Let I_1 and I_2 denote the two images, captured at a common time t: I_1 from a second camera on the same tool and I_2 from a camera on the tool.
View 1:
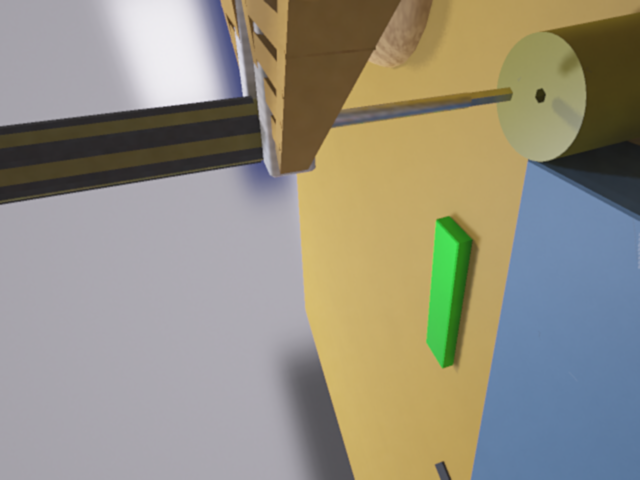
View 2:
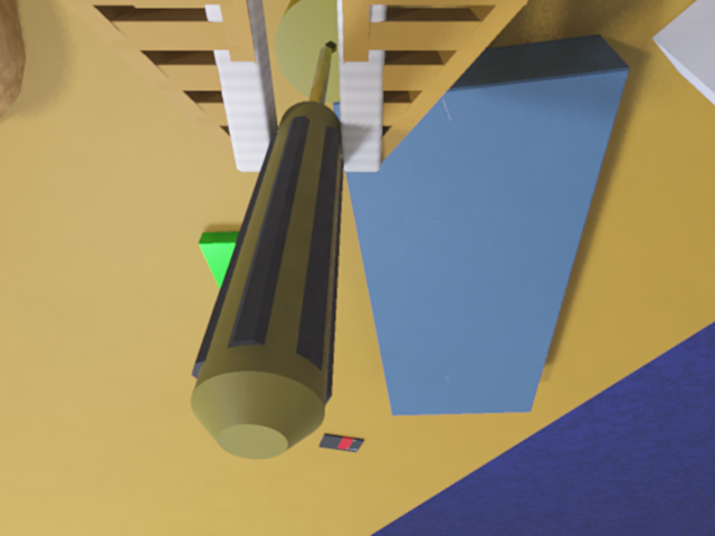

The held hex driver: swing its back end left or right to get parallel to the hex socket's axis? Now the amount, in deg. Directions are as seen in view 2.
left, 1°
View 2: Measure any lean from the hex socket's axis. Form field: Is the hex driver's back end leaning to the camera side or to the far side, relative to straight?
The back end leans 6° to the camera side.
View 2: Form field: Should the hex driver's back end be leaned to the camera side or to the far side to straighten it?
The back end should be leaned 6° to the far side.
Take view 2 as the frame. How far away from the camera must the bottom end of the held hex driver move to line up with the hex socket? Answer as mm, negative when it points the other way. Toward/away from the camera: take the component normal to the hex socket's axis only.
+1.5
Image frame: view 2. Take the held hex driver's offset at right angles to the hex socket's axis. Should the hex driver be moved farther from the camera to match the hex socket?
Yes
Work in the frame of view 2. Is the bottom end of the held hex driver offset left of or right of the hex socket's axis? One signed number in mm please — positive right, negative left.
-0.9
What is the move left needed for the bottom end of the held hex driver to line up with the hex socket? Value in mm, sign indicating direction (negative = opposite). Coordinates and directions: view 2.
-0.9
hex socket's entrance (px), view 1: (540, 95)
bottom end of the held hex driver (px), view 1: (508, 94)
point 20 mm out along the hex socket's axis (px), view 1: (454, 115)
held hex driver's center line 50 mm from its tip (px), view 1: (271, 128)
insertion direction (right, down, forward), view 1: [0.96, -0.25, 0.15]
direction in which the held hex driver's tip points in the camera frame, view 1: [0.95, -0.21, 0.24]
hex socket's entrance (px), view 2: (331, 47)
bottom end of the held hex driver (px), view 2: (326, 52)
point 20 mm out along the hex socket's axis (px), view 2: (323, 81)
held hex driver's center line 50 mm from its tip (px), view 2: (308, 144)
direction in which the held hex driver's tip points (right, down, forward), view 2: [0.00, -0.66, 0.76]
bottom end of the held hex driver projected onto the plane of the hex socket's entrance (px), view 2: (328, 40)
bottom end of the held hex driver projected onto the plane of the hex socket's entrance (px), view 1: (541, 87)
